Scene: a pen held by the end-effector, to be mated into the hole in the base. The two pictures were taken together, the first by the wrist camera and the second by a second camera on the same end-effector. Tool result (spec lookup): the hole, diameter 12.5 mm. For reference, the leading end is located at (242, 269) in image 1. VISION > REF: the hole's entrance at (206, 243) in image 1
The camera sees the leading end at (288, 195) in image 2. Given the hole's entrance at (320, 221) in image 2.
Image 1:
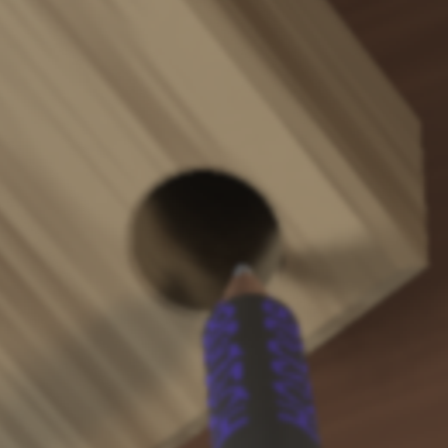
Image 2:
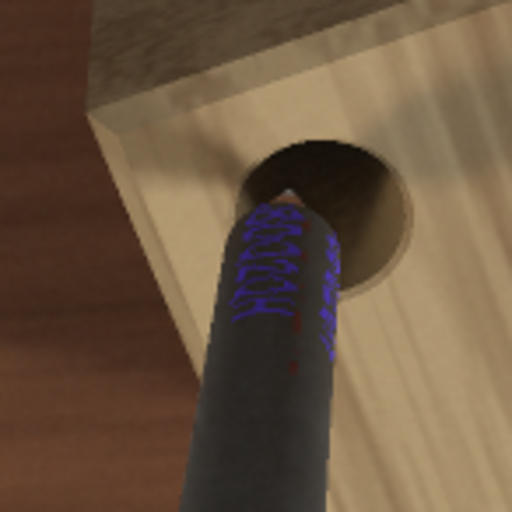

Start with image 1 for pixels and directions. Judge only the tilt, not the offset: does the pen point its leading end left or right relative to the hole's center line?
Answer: left
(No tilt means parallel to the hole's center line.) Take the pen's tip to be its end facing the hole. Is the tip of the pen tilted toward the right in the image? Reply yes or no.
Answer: no
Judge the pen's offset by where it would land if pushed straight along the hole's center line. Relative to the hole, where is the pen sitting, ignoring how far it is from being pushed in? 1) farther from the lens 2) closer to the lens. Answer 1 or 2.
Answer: 1
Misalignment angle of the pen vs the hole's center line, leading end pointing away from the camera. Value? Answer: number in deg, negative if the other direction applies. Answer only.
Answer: -4
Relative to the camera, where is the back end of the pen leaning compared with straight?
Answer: Away from the camera
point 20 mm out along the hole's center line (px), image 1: (188, 328)
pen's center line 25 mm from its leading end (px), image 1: (261, 410)
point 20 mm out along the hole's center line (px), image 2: (334, 355)
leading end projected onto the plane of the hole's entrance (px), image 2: (288, 188)
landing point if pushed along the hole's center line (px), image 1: (243, 264)
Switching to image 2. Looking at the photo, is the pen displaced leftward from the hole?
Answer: Yes
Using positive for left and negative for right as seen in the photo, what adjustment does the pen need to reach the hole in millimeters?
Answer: -2.1 mm
